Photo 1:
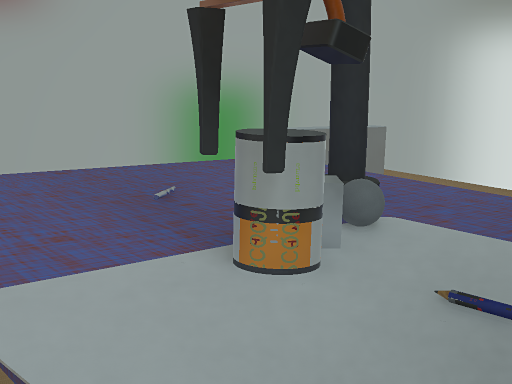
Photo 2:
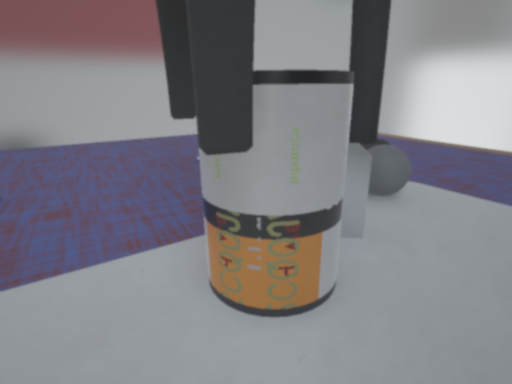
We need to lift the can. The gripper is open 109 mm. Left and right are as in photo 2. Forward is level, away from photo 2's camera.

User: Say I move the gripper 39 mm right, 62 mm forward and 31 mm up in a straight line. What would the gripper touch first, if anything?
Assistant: The can
